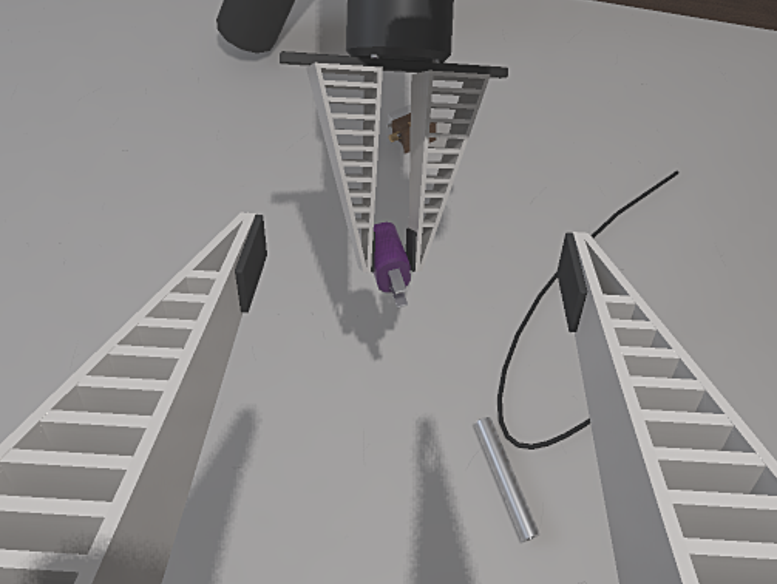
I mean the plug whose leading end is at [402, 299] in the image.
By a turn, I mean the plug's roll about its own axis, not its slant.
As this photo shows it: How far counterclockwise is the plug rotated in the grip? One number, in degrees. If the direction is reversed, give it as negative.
14.9

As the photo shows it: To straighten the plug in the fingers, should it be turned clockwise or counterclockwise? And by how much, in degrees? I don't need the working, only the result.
clockwise, 14.9°
